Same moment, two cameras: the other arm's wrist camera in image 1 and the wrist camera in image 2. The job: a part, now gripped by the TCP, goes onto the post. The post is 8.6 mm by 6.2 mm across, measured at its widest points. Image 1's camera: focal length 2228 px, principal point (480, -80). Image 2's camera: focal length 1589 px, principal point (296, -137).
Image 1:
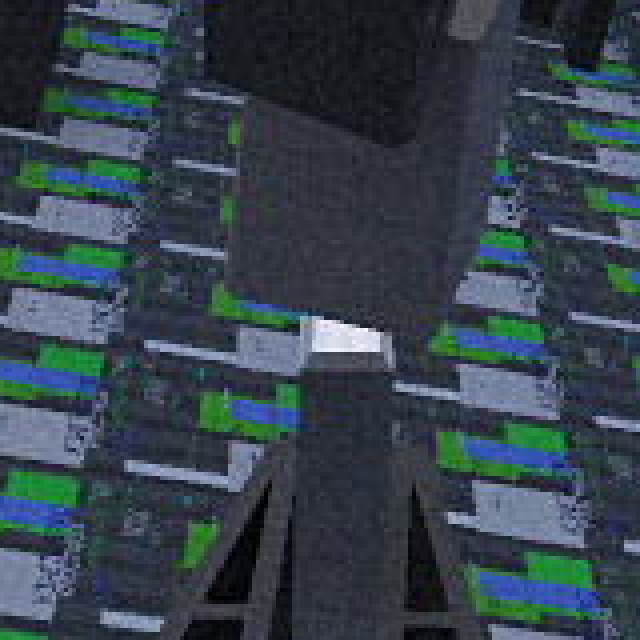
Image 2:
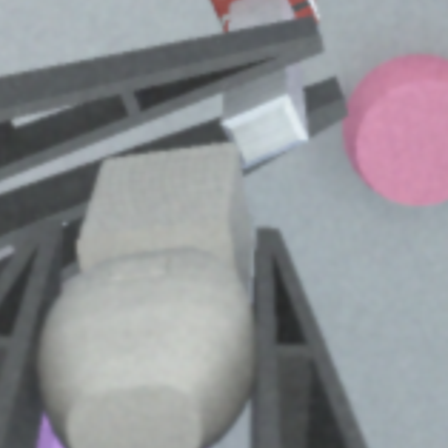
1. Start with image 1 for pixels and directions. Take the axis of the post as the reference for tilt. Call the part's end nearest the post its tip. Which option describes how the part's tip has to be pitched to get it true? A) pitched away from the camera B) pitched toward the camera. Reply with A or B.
B
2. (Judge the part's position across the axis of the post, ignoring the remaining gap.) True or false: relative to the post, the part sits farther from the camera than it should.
False
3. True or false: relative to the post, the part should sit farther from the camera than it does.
True
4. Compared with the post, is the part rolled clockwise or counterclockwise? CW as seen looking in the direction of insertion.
Clockwise
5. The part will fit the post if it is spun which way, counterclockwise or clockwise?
counterclockwise
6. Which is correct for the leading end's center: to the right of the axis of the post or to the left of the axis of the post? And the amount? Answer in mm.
0.6 mm right
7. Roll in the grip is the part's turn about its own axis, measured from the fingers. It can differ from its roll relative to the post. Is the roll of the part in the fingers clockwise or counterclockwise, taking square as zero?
Counterclockwise
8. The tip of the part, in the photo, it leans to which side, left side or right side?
left
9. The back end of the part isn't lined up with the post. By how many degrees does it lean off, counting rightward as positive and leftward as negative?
+5°
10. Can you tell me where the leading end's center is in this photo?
(359, 259)
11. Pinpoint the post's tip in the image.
(346, 327)
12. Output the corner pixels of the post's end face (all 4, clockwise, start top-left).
(314, 303), (379, 304), (380, 352), (312, 351)
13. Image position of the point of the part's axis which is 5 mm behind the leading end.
(368, 186)
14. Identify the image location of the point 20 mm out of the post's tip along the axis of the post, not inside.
(356, 44)
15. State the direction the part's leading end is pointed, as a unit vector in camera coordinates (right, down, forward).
[-0.14, 0.92, 0.36]
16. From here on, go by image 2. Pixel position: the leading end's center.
(178, 203)
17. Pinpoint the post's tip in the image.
(264, 134)
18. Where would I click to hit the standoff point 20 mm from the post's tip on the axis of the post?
(265, 189)
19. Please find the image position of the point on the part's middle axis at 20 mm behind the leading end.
(161, 291)
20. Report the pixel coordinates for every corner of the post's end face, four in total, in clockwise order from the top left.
(230, 128), (283, 105), (299, 139), (246, 162)
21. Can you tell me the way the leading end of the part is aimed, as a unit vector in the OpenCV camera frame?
[0.01, -0.23, 0.97]
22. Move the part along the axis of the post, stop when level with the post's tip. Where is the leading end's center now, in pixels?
(182, 174)
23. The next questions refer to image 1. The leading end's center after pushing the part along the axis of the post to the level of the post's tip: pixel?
(354, 409)
